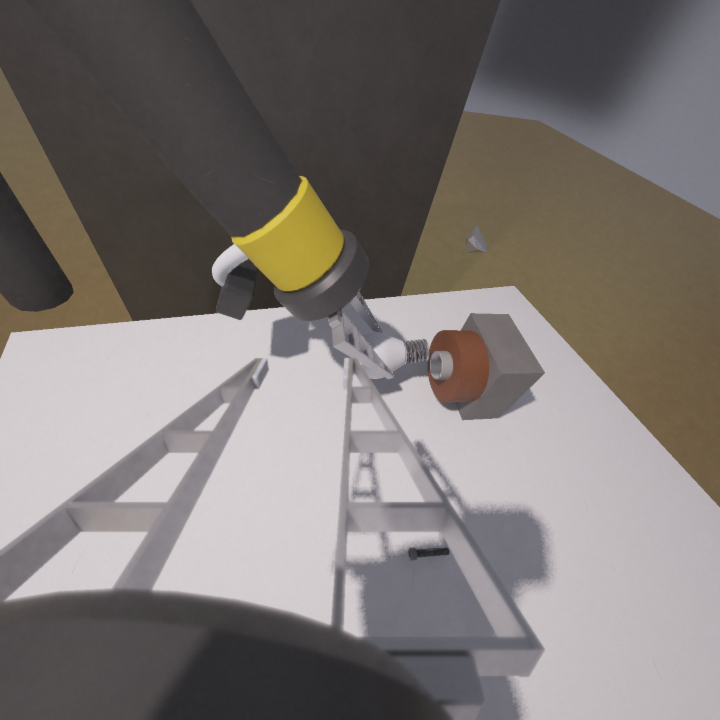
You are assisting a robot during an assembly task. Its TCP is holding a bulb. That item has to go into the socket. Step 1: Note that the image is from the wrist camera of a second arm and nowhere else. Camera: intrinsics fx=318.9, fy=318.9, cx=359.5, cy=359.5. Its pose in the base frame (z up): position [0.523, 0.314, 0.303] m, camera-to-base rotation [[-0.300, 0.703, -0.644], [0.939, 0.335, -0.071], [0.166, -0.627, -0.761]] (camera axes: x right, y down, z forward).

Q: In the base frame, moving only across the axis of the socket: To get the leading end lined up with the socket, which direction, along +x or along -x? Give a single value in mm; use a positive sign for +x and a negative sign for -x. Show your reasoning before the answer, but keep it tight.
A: Move toward the bottom of the picture ≈ 16.6 mm, along [0.70, 0.34, -0.63]
Move to the far side ≈ -15.3 mm, along [-0.57, -0.28, -0.78]
x: 16.6 × 0.7 + -15.3 × -0.57 = 20.3 mm
=> 20.3
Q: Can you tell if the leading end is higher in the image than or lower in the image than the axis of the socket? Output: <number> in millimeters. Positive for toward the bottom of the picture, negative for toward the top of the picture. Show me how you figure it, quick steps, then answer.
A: Leading end at x=426, y=350, socket at x=435, y=365
Gap along the axis ≈ 3.9 mm
Pushed straight in, it lands at x=429, y=350
Its miss has a component of 15.3 px toward the top of the picture
Scale that way ≈ 0.92 px/mm
Offset = 15.3 / 0.92 = 16.6 mm
=> -16.6
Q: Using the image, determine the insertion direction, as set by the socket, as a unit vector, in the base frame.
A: [-0.44, 0.90, 0.00]
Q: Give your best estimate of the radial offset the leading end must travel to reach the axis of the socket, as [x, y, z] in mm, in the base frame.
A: [20.2, 9.9, 1.4]
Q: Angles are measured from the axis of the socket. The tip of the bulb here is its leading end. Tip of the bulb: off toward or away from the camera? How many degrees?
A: Toward, 10°
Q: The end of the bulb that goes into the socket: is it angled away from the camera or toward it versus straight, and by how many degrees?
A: Toward the camera, 10°
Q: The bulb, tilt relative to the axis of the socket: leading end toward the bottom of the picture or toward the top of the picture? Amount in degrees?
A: 6° up
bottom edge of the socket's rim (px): x=435, y=377
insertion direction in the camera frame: [0.98, -0.01, 0.22]
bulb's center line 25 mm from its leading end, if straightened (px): x=404, y=350
